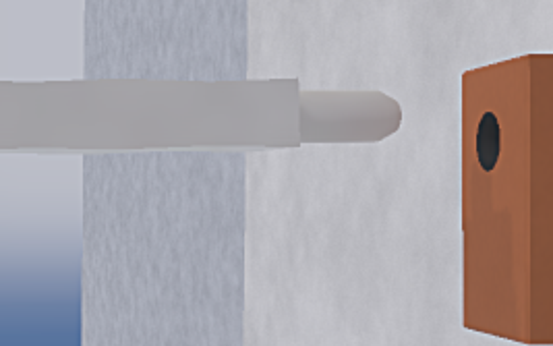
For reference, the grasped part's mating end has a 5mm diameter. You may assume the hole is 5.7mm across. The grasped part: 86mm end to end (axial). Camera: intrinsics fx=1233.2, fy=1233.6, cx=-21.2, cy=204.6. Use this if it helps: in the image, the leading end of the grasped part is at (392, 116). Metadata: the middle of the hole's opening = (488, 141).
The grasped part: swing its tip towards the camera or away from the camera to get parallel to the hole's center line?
Towards
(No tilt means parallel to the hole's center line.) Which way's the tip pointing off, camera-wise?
Away from the camera.
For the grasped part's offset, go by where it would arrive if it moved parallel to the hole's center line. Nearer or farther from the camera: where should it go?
nearer
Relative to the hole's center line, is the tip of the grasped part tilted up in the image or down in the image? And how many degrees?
Up, 0.3°
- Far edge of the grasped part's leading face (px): (383, 116)
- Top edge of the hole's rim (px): (488, 111)
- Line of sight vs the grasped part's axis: 59.9°
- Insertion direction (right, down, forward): [1.00, 0.00, -0.01]
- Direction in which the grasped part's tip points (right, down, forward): [0.98, -0.02, 0.20]
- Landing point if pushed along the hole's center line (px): (483, 115)
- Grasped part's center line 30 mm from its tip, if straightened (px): (79, 117)
